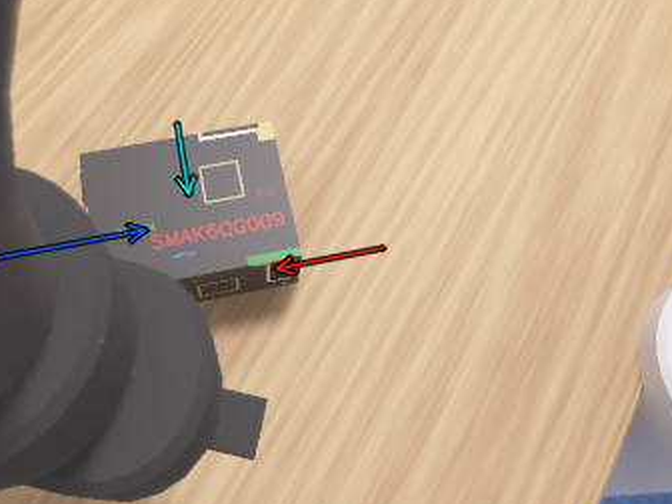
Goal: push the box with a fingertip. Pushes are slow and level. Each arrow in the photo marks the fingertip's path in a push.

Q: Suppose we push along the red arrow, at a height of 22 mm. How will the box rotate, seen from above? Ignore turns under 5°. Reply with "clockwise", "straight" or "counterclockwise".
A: clockwise
